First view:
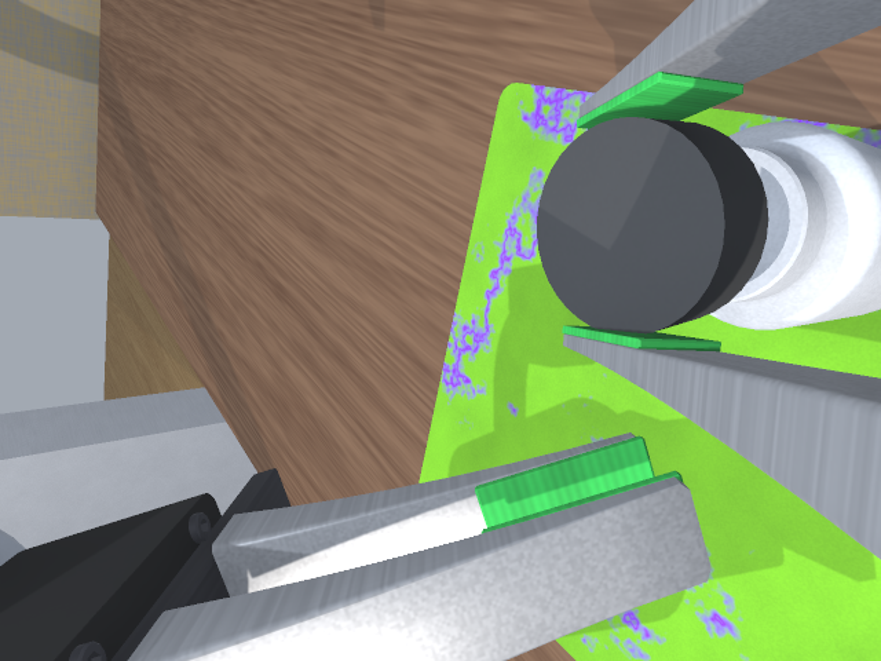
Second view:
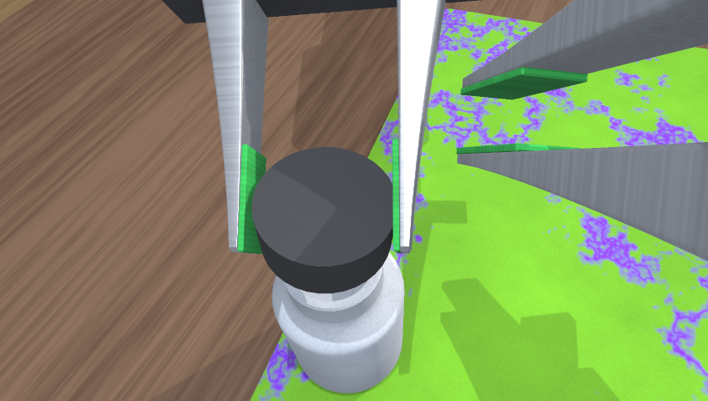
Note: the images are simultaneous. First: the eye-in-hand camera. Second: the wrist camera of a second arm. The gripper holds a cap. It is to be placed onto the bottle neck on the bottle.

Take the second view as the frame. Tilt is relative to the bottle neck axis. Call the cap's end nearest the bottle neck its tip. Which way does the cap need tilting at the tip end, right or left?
Right
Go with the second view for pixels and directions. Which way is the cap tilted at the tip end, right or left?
Left
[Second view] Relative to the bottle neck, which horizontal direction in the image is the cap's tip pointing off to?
Left
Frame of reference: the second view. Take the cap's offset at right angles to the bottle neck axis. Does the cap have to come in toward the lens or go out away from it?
out
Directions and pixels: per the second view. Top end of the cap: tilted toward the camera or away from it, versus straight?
Toward
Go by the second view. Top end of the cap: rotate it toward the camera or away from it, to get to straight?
Away
